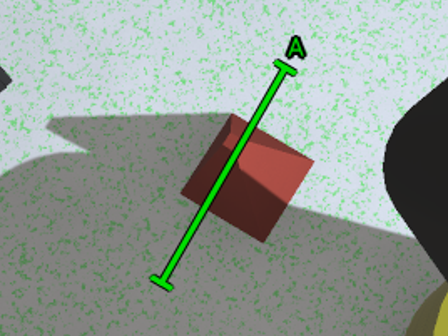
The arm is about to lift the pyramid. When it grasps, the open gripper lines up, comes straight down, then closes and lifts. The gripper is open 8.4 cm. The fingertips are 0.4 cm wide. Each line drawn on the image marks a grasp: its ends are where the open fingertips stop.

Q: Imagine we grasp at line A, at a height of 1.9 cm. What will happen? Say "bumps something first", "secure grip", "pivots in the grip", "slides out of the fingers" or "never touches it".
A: secure grip
